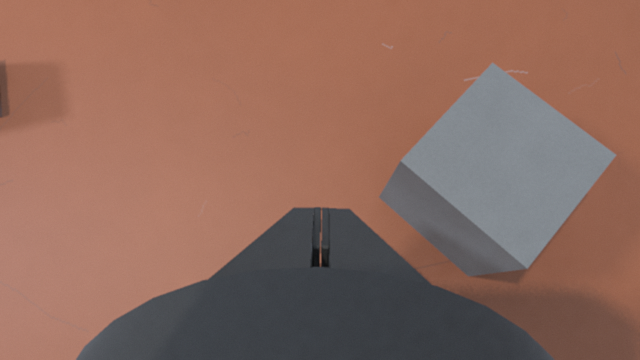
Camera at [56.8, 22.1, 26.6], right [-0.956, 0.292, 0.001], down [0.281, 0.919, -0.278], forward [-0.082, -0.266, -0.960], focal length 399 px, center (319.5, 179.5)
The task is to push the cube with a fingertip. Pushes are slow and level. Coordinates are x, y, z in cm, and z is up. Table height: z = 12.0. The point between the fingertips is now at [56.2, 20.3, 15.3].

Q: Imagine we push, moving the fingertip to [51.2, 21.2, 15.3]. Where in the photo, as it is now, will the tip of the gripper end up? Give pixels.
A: [495, 205]

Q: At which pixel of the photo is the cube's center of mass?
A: [479, 179]

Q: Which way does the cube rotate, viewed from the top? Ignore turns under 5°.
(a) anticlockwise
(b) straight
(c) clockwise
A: a
